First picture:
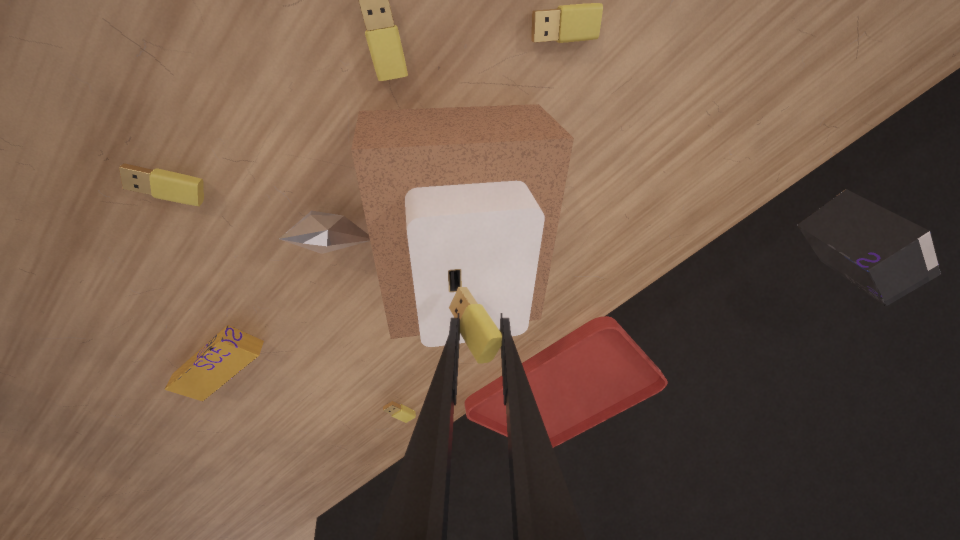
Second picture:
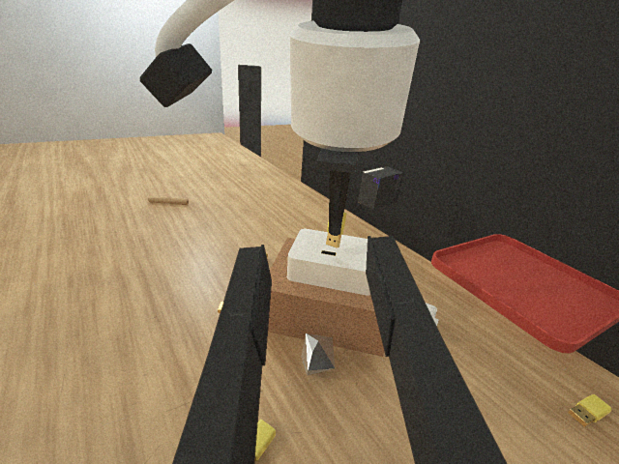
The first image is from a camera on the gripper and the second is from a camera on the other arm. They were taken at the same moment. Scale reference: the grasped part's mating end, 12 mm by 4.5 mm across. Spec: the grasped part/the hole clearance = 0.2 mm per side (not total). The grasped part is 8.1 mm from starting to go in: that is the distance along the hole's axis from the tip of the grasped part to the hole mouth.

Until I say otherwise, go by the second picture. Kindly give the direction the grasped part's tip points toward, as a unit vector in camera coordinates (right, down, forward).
[-0.15, 0.96, 0.23]
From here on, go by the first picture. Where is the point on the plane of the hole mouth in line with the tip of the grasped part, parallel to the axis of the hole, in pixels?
(455, 285)
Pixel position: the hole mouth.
(455, 280)
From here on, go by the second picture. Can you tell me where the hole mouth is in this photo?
(328, 253)
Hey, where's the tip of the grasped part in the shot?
(332, 246)
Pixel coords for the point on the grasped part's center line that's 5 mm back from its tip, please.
(333, 240)
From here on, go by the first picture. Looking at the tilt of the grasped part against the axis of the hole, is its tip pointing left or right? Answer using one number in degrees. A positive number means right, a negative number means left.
-15
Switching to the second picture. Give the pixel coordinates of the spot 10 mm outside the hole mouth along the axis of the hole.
(329, 243)
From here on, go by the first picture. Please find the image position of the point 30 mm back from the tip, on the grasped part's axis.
(489, 348)
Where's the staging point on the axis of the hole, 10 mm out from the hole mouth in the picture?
(458, 296)
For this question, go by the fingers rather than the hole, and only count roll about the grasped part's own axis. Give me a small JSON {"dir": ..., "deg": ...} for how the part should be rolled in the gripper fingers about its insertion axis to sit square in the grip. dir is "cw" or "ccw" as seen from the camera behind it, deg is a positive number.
{"dir": "ccw", "deg": 26}
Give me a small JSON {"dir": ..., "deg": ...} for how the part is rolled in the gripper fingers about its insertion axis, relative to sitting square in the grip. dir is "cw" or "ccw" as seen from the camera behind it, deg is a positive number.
{"dir": "cw", "deg": 26}
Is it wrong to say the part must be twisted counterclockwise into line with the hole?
No
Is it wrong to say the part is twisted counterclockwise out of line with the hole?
Yes
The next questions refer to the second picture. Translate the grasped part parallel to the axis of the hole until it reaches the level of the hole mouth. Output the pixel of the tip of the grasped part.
(331, 253)
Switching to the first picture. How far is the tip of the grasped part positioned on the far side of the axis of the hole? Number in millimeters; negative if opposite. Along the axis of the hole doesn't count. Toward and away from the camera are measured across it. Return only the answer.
2.5
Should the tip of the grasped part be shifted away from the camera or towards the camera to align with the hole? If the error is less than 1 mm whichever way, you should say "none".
Towards
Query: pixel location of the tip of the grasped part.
(457, 297)
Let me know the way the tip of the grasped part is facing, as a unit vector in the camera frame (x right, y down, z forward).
[-0.44, -0.60, 0.67]
